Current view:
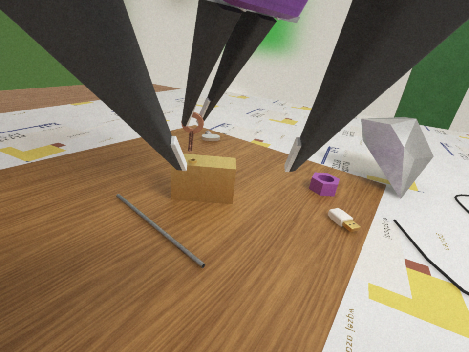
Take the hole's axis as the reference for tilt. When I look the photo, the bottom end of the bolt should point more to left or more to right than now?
right
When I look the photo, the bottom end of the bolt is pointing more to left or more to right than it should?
left
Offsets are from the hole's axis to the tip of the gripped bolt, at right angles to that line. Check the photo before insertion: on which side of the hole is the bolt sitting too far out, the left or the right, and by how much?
The left, 2.9 mm
